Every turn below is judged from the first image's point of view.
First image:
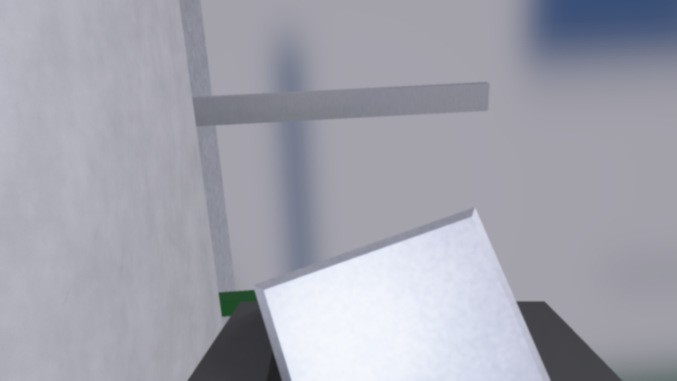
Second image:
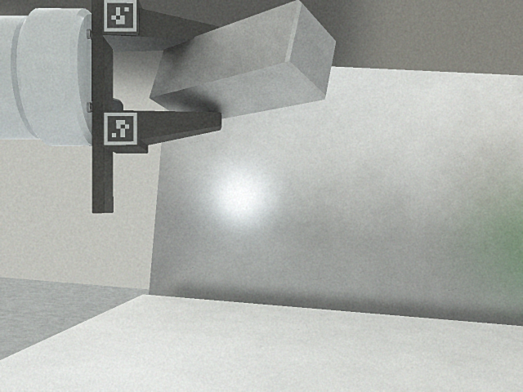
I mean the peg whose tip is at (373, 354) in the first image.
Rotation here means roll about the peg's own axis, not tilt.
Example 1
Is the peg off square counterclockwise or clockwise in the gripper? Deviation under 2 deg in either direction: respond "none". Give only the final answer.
Counterclockwise
